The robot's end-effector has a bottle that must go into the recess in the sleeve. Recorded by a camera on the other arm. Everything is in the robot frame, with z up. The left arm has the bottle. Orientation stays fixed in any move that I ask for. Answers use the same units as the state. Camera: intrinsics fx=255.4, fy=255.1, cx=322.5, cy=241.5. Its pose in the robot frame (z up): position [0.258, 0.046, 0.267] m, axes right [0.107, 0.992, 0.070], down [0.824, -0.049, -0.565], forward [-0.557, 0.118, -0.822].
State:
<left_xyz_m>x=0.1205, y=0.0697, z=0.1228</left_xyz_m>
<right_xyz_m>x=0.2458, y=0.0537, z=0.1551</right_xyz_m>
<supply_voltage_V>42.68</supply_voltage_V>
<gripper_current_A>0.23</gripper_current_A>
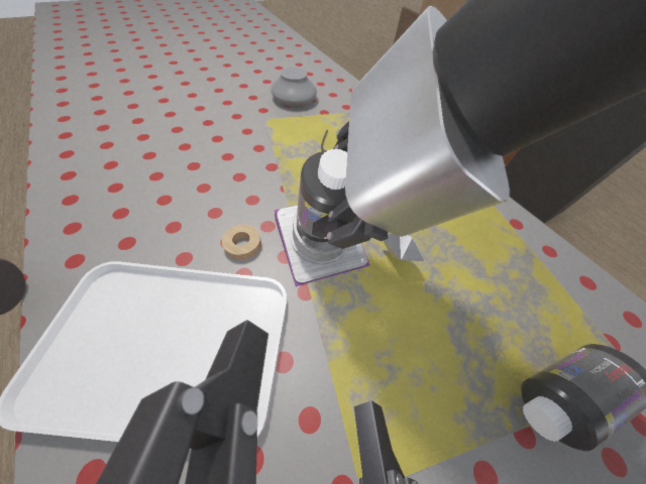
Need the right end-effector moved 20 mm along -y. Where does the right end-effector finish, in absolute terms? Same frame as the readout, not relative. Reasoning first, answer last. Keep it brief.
Now at x=0.2458, y=0.0537, z=0.1551
Move by x=0.0000, y=-0.0200, z=0.0000
x: 0.2458 + 0.0000 = 0.2458
y: 0.0537 - 0.0200 = 0.0337
z: 0.1551 + 0.0000 = 0.1551
Answer: x=0.2458, y=0.0337, z=0.1551
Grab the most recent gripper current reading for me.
0.23 A
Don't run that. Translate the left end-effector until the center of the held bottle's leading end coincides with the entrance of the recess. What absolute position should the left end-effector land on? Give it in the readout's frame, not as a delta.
x=0.1236, y=0.0731, z=0.1208
